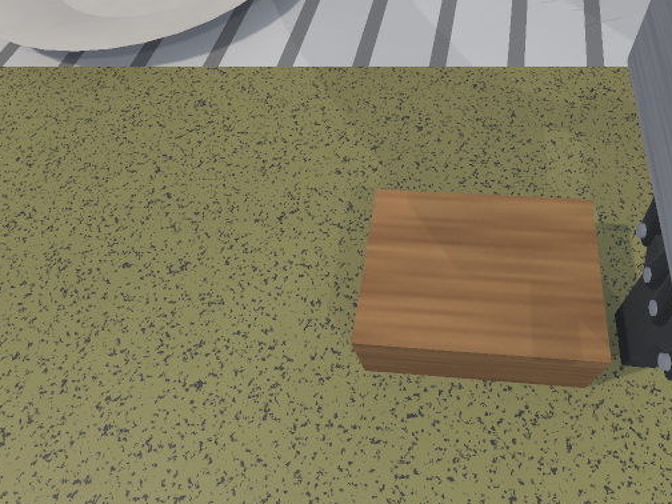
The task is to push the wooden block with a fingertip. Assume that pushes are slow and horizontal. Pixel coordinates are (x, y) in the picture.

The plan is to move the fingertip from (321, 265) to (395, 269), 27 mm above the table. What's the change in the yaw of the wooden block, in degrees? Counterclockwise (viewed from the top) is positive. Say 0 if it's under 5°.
0
